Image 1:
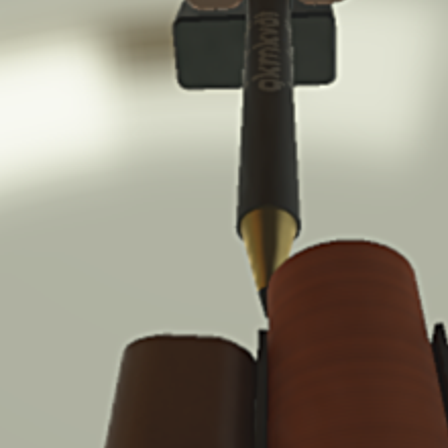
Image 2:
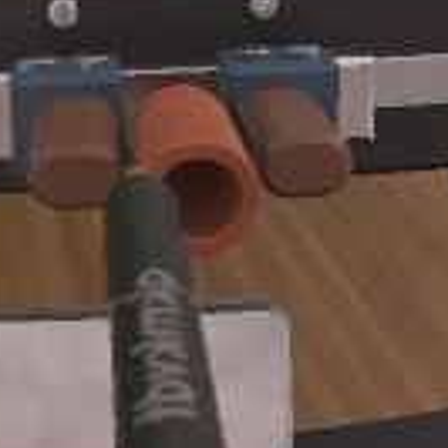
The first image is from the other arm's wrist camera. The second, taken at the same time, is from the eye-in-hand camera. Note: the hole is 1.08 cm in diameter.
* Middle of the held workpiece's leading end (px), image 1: (268, 317)
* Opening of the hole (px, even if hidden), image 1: (342, 288)
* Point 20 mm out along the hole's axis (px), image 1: (330, 173)
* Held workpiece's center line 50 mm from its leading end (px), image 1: (268, 72)
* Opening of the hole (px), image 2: (199, 200)
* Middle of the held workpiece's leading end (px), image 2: (135, 163)
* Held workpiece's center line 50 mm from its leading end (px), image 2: (160, 369)
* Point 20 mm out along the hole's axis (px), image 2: (217, 260)
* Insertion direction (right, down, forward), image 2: [0.00, -0.13, 0.99]
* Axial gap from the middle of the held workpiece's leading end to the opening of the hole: 0.6 mm
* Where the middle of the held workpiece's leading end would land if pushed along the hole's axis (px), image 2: (135, 162)
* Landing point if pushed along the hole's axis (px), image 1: (268, 321)

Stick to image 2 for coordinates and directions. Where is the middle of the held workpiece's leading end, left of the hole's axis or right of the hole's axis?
Left

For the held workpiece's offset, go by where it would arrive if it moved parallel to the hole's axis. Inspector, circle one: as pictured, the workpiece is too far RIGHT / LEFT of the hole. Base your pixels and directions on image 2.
Left

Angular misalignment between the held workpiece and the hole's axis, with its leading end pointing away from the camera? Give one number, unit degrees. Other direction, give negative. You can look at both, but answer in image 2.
-3

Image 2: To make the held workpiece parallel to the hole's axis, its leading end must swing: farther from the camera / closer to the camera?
Farther

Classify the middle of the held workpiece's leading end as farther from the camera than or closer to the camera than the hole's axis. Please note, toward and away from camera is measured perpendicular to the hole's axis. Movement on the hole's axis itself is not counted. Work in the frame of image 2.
Closer

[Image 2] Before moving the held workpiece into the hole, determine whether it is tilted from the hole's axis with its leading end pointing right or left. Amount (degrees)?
Right, 1°
